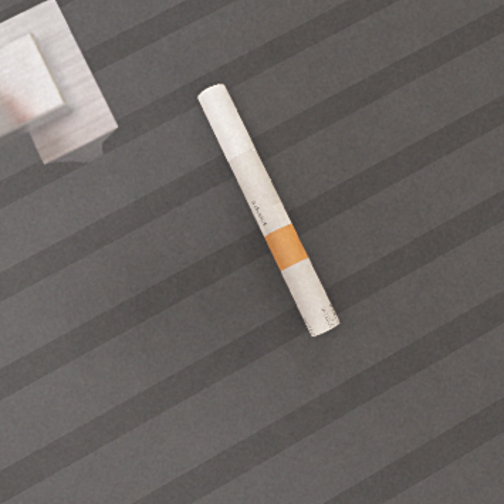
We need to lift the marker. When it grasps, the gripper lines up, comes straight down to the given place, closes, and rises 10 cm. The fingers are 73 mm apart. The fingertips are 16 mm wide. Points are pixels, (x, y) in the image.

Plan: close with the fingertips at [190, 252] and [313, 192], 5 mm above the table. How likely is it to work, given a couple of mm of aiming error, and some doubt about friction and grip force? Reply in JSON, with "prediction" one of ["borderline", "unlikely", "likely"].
{"prediction": "likely"}
